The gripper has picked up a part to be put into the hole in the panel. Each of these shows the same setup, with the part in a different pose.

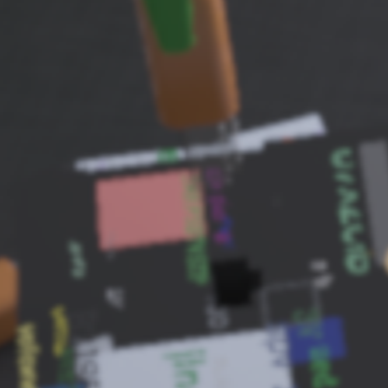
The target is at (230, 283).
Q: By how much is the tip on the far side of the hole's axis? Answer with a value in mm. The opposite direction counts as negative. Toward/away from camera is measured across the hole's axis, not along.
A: 0.0
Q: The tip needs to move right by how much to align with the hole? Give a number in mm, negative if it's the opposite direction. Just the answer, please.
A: 0.0
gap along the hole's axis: 29.0 mm

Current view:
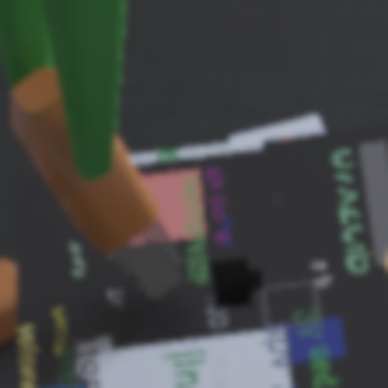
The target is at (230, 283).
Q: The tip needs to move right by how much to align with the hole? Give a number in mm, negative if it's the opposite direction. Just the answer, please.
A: 13.1
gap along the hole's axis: 5.3 mm

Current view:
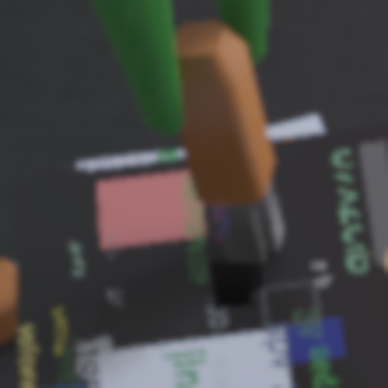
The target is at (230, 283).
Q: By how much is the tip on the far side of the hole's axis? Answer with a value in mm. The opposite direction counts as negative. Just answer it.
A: 9.2
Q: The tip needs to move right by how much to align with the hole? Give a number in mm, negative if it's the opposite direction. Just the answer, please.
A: -5.1
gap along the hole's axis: 0.5 mm

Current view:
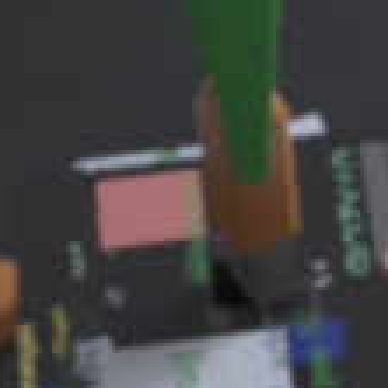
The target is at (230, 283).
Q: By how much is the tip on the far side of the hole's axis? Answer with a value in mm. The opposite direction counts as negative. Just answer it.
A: -1.5
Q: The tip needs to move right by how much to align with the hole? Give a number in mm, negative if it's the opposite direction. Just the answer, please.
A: -5.4
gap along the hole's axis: 0.7 mm

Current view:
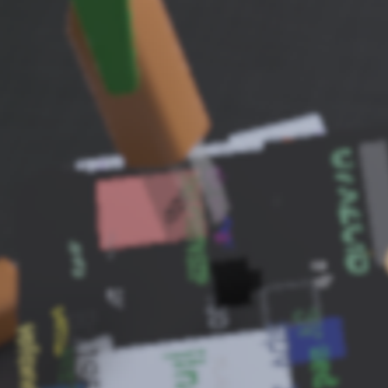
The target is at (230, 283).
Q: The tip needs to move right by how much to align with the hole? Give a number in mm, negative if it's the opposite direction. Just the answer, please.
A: 3.8
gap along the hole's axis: 16.8 mm

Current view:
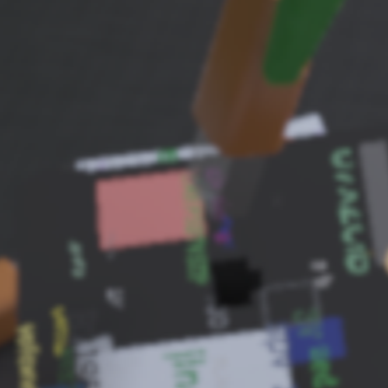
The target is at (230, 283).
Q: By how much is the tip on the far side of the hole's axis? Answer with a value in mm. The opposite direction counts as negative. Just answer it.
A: 0.2
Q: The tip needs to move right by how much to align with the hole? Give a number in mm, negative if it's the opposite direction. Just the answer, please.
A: -0.1
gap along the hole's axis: 21.7 mm

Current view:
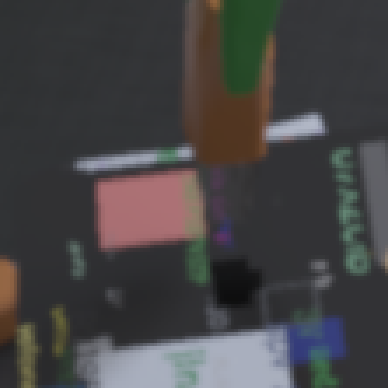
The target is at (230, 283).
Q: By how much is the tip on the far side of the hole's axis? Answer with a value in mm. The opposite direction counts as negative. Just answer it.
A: 9.0
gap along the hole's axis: 11.7 mm

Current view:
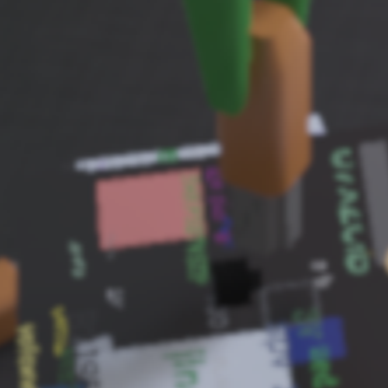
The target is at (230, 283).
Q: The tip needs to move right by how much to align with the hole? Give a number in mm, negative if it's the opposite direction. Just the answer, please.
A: -7.8
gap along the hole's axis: 11.3 mm
